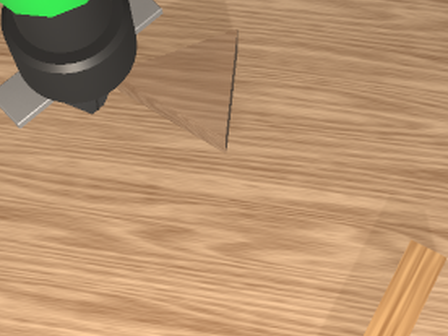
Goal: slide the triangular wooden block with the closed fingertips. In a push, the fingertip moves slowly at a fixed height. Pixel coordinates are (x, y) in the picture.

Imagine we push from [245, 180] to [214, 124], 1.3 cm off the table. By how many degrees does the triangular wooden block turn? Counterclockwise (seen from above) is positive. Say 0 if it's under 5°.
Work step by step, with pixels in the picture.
In the picture, it goes mostly up.
The center of mass is at [193, 87].
The push's line passes through the center of mass.
Pushing up, through the center of mass, slides it with almost no turn.
Answer: 0
